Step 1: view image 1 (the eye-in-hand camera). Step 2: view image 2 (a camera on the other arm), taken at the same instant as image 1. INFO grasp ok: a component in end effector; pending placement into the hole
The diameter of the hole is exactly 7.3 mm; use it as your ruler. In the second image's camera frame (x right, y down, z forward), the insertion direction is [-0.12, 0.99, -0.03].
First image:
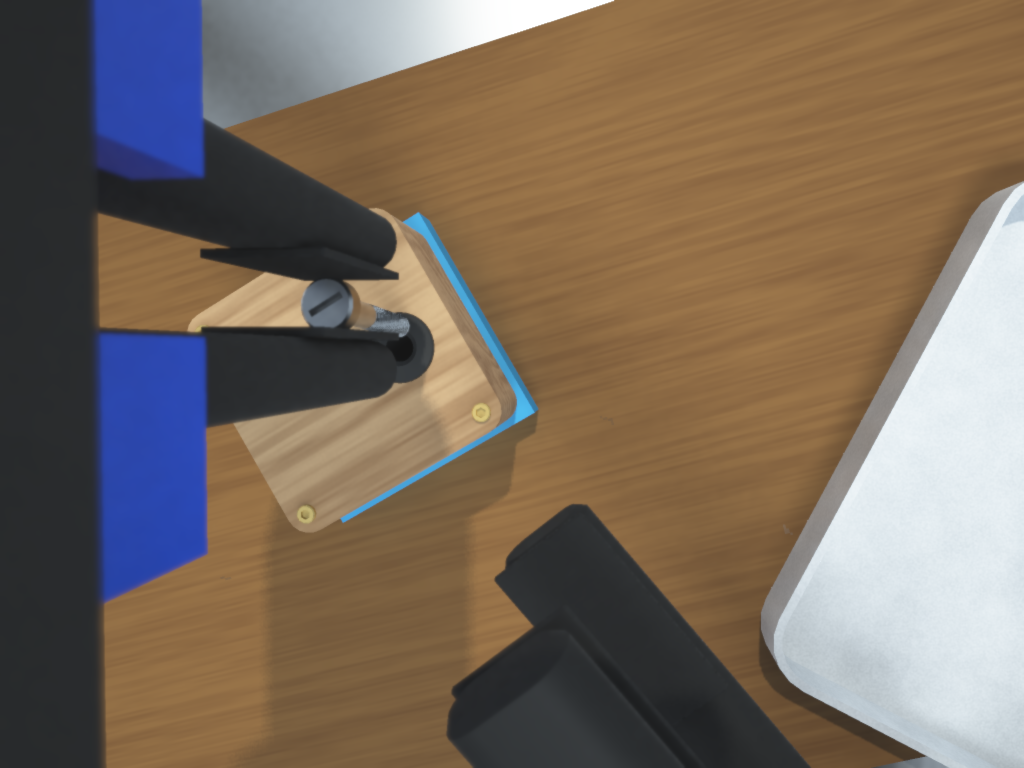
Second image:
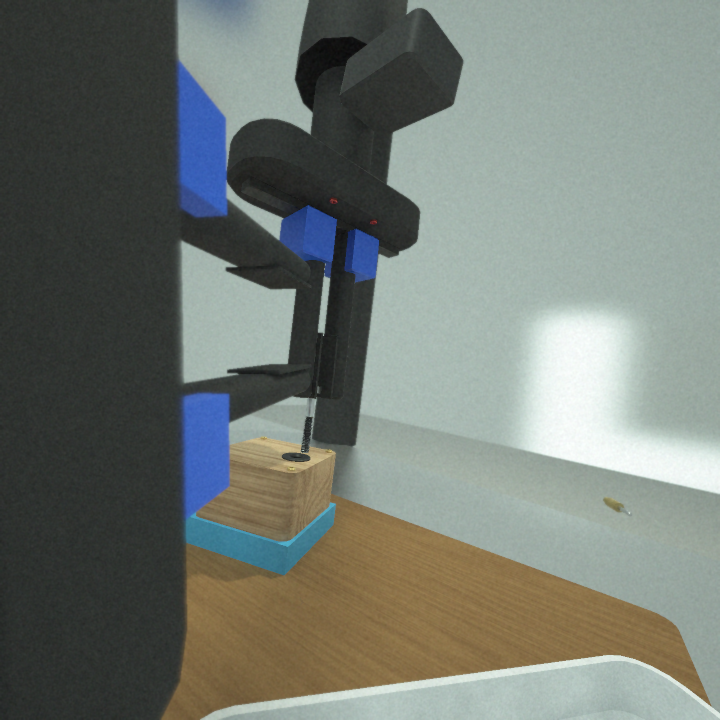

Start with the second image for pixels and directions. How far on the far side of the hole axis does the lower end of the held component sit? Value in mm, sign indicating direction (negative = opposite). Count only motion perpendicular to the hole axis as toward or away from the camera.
2.5

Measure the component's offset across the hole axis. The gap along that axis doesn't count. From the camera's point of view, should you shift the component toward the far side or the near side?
The near side

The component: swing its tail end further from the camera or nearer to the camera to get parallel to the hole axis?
nearer

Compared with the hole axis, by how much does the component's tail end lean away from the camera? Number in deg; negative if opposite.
6

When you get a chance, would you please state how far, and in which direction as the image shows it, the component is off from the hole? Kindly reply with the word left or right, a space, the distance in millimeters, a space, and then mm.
right 4.9 mm
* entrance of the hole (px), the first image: (398, 347)
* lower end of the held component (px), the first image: (398, 326)
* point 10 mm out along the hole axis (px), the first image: (388, 347)
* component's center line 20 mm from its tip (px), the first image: (369, 317)
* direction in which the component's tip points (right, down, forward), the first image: [0.20, 0.03, 0.98]
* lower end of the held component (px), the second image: (304, 452)
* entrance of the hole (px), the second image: (296, 456)
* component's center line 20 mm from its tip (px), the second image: (308, 421)
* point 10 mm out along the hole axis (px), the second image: (298, 440)
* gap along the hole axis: 2.1 mm
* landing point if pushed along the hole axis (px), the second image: (304, 455)
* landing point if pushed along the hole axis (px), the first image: (400, 326)

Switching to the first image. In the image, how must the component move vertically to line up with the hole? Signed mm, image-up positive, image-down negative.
-5.5 mm

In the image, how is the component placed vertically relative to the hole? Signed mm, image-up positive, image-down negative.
+5.5 mm

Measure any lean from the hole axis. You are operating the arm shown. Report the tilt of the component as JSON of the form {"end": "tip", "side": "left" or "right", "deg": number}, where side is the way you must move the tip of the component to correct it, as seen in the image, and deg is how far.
{"end": "tip", "side": "left", "deg": 5}
